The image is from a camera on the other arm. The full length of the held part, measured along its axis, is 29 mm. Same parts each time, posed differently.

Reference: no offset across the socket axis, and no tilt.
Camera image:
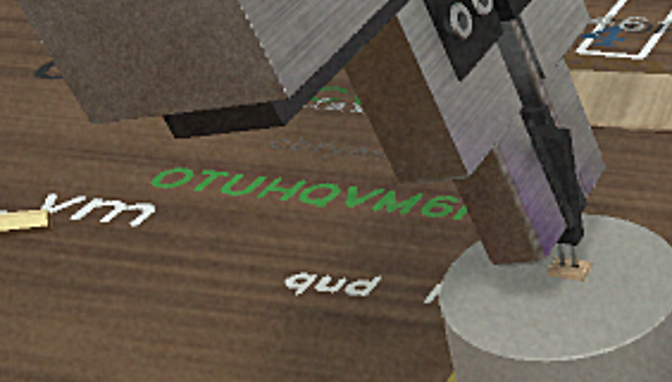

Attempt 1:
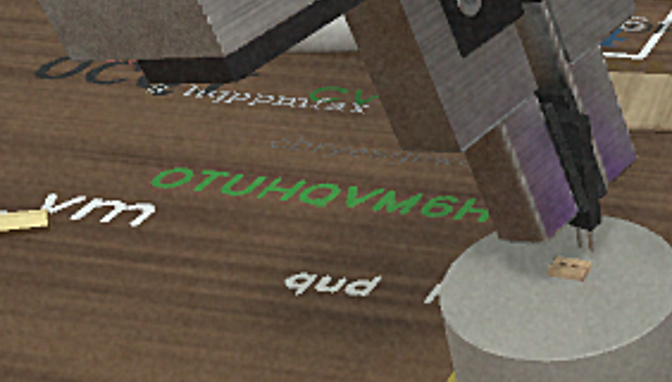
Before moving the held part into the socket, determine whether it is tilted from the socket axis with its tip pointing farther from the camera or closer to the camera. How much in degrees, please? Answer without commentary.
0.0°
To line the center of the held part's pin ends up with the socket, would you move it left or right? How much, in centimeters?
left, 0.4 cm
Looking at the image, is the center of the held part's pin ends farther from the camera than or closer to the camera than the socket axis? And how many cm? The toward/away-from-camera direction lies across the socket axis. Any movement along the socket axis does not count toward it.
farther, 0.3 cm
